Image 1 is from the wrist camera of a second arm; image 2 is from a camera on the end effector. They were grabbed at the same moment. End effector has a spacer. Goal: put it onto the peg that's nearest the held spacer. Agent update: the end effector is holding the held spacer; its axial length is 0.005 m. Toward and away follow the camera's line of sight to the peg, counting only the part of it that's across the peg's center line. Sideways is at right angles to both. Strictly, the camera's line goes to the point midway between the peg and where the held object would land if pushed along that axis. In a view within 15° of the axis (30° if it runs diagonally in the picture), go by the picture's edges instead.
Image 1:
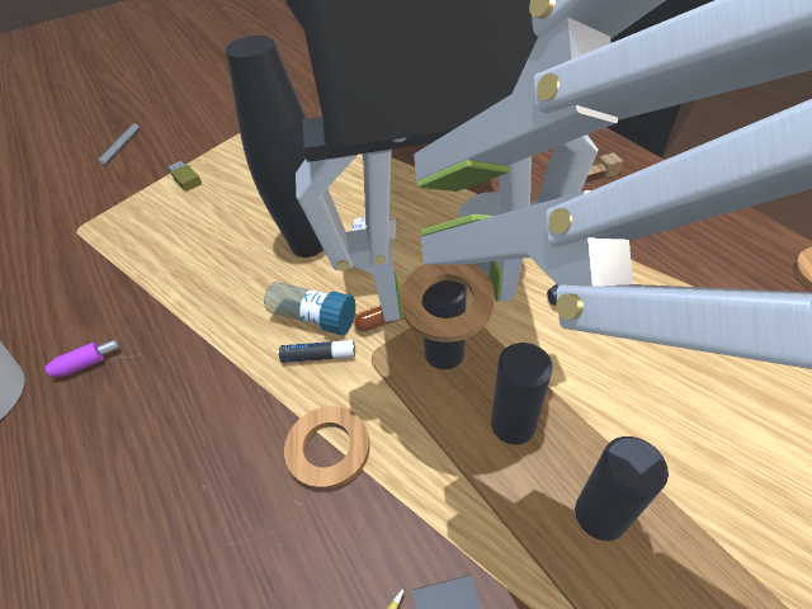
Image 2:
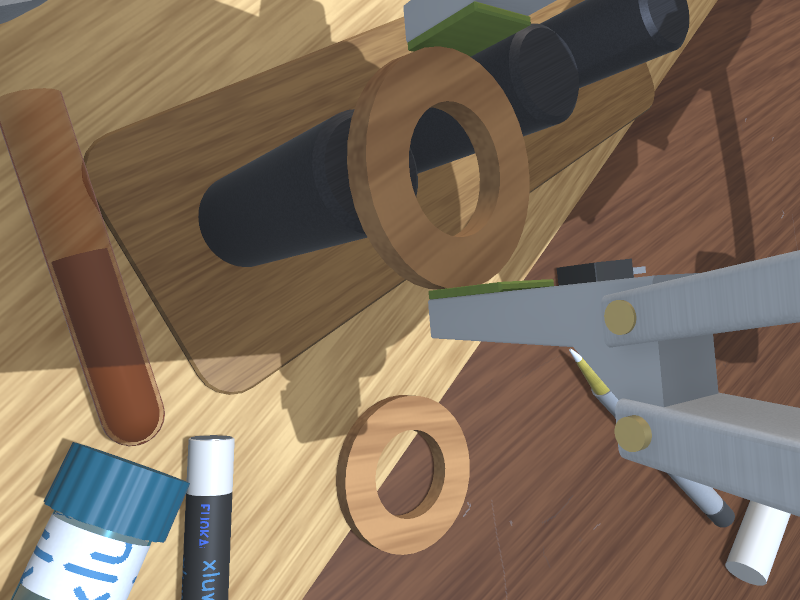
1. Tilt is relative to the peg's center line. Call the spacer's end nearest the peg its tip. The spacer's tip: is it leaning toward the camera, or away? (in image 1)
away

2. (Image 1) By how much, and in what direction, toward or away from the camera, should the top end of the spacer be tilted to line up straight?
7° away from the camera

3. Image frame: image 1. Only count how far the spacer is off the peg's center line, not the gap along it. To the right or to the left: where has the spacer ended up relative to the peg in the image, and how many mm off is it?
To the right, 2.0 mm

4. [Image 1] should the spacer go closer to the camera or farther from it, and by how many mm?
farther from the camera, 12.6 mm

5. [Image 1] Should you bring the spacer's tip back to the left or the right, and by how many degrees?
The left, 2°

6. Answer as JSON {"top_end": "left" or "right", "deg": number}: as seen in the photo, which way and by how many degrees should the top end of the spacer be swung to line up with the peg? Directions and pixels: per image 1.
{"top_end": "right", "deg": 2}
